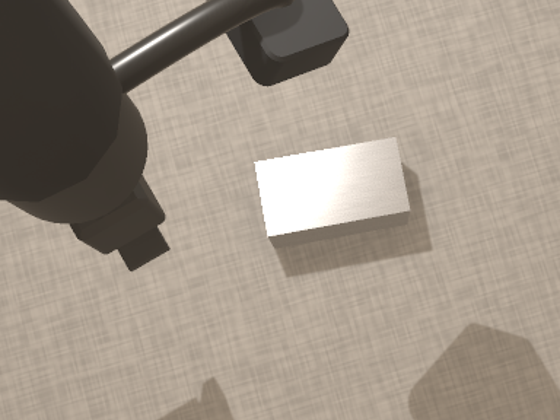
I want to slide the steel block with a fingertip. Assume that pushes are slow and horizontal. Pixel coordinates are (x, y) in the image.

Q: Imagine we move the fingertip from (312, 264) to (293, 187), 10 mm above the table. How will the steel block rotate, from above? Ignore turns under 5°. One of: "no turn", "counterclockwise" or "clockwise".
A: clockwise
